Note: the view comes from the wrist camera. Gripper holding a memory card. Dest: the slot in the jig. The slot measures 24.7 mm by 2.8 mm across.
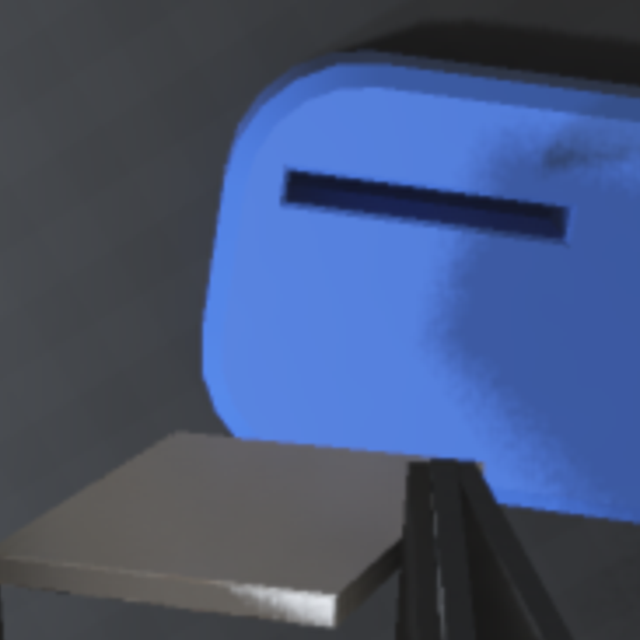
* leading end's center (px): [325, 459]
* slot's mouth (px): [427, 205]
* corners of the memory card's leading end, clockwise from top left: [175, 430], [485, 460], [483, 489], [175, 457]
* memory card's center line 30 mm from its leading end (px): [166, 580]
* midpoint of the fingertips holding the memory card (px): [197, 557]
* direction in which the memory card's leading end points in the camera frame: [0.43, -0.36, 0.82]
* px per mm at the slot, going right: 11.6
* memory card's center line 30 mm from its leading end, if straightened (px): [337, 573]
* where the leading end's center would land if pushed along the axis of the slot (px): [314, 351]
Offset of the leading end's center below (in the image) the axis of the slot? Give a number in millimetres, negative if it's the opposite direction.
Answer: 13.0
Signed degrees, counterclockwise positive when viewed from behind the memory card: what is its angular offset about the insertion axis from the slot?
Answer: +8
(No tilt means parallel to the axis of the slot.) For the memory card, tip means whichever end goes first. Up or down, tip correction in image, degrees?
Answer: Down 2°
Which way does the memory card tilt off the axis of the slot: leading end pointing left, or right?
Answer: right
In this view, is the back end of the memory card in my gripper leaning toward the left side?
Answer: Yes
